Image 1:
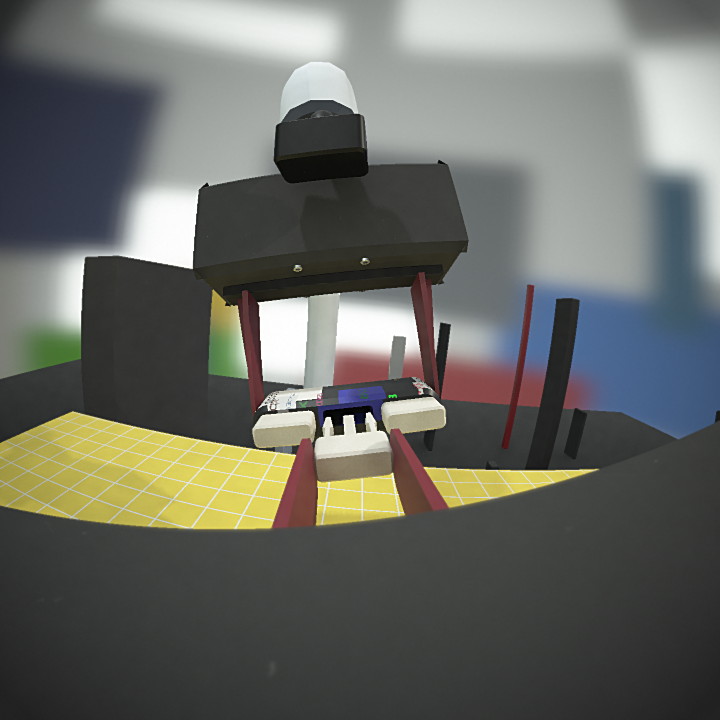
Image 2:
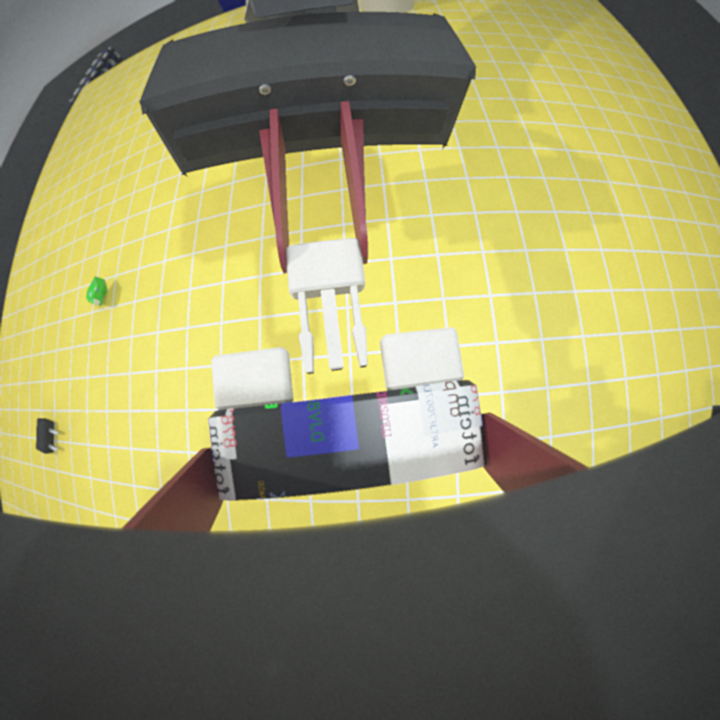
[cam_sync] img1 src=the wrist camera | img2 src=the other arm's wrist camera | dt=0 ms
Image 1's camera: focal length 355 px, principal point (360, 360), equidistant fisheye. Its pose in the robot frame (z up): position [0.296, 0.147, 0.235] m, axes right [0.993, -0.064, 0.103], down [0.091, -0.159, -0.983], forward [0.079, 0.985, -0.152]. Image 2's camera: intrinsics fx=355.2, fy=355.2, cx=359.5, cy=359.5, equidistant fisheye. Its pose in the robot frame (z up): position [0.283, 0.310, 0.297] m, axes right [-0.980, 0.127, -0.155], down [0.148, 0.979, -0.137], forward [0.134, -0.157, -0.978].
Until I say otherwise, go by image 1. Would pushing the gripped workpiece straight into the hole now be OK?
Yes. It's lined up and straight, so guide it straight in.
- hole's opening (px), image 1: (348, 416)
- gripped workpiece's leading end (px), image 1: (349, 422)
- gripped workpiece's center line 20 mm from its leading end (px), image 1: (350, 439)
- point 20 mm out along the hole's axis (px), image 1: (350, 431)
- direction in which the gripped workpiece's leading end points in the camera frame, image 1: [-0.07, -0.15, 0.99]
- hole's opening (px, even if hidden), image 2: (340, 397)
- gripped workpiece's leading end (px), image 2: (336, 369)
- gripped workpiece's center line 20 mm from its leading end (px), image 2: (330, 311)
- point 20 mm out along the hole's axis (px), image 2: (333, 337)
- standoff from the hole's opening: 9 mm
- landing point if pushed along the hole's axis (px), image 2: (340, 397)
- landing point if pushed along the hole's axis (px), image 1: (348, 416)
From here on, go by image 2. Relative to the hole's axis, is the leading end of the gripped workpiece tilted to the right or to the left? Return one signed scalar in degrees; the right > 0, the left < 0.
0
